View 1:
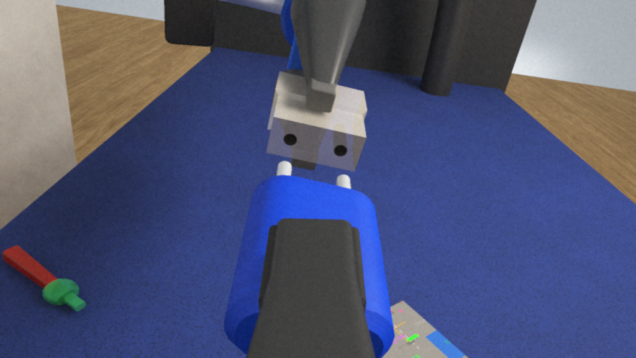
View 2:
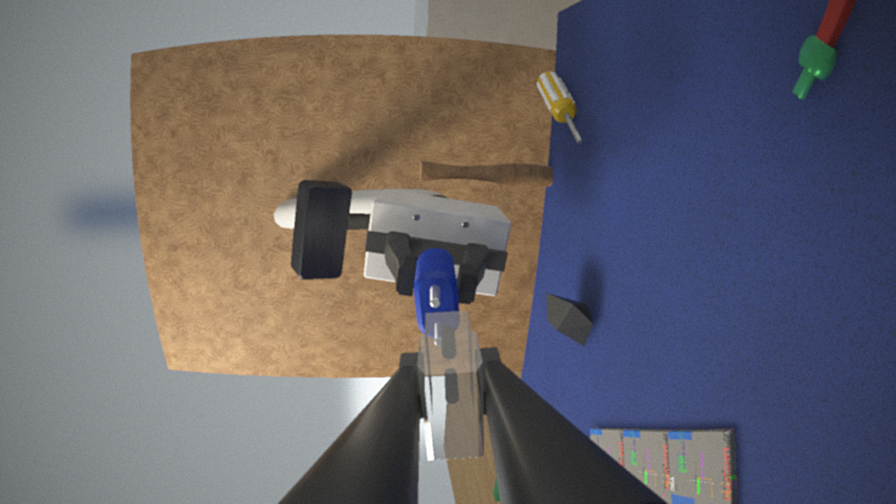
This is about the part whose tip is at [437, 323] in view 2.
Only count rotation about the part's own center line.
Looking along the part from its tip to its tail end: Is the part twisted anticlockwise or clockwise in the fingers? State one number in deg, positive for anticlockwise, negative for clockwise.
14
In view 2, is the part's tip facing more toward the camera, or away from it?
Toward
